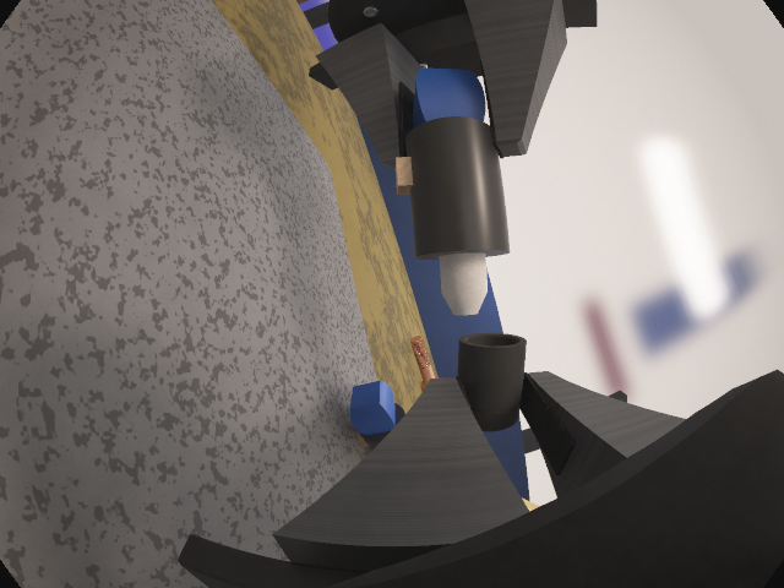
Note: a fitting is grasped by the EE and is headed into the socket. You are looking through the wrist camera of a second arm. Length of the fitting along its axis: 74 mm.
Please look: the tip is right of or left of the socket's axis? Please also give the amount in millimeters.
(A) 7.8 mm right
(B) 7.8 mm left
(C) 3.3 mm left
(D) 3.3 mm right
B
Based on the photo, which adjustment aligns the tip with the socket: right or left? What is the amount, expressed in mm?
7.8 mm right
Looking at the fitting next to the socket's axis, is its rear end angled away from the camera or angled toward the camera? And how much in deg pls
1° away
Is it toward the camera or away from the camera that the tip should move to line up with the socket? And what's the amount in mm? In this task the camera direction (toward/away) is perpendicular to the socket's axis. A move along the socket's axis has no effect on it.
1.1 mm toward
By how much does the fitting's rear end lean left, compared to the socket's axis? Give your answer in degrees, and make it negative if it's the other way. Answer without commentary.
3
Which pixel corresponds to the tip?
[465, 313]
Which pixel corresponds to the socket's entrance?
[492, 339]
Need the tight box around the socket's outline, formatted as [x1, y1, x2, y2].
[467, 334, 518, 345]
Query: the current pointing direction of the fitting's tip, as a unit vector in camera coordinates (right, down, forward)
[0.06, 1.00, 0.03]
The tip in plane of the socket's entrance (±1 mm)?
No
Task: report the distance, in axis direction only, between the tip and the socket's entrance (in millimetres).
6.8
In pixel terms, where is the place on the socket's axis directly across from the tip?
[493, 314]
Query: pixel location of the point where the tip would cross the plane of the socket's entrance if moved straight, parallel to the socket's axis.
[465, 337]
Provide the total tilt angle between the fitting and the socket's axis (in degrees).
3
